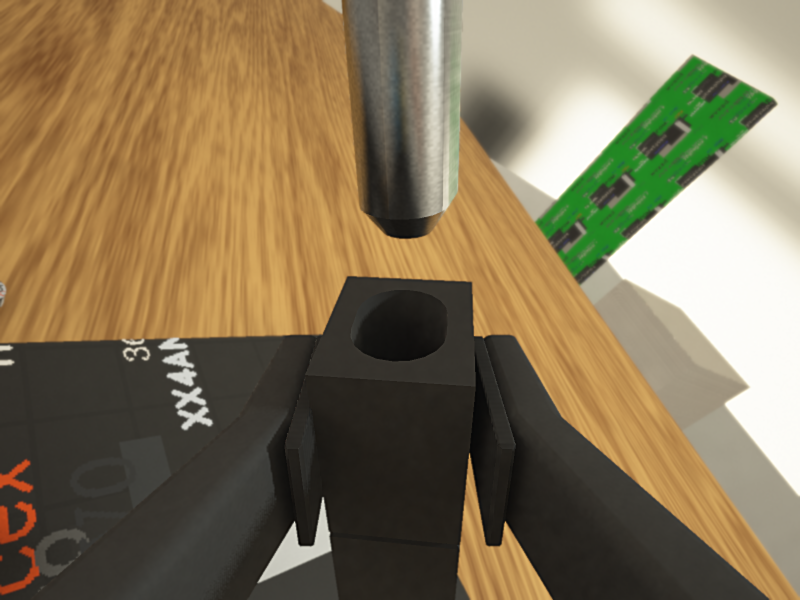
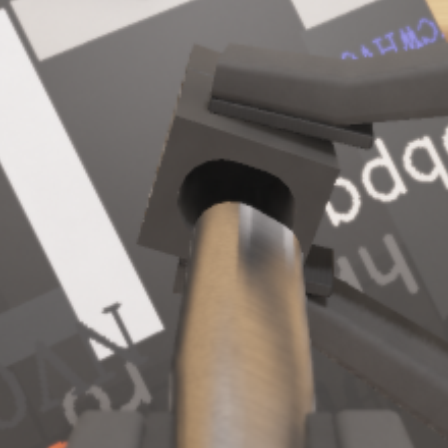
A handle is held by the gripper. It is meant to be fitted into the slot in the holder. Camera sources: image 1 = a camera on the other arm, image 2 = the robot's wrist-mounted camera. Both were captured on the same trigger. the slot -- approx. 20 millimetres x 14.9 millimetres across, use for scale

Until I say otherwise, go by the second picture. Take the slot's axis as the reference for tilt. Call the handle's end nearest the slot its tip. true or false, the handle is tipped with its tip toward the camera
true
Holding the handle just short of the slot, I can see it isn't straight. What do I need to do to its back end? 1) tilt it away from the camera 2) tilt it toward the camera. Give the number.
2
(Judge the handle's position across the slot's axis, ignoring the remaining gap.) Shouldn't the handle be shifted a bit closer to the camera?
No
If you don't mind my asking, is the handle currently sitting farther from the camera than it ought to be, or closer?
closer
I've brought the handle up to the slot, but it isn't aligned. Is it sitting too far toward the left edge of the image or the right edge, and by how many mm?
The right edge, 1.7 mm
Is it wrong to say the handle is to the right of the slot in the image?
No
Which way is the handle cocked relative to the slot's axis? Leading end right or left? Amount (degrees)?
right, 1 deg
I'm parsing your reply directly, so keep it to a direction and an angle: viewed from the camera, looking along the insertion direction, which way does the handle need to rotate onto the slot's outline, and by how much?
counterclockwise 12°
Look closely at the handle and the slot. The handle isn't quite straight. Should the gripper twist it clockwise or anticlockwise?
anticlockwise
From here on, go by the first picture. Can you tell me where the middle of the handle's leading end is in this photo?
(410, 224)
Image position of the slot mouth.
(400, 321)
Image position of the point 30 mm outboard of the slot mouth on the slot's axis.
(398, 125)
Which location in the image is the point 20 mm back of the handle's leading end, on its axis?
(406, 62)
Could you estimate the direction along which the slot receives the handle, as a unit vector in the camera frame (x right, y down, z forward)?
[0.01, 0.85, 0.53]
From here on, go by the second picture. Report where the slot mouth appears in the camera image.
(236, 207)
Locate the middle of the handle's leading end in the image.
(247, 237)
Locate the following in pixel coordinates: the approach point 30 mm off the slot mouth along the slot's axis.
(235, 279)
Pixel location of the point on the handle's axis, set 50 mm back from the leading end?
(241, 421)
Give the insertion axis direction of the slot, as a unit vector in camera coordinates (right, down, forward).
[-0.01, -0.46, 0.89]
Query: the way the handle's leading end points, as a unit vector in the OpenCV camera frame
[0.00, -0.48, 0.88]
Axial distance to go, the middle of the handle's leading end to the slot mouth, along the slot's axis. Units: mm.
17.2 mm
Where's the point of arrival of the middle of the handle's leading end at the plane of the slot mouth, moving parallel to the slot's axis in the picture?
(247, 200)
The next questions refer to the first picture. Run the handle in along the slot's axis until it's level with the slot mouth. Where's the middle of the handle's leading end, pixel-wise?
(410, 326)
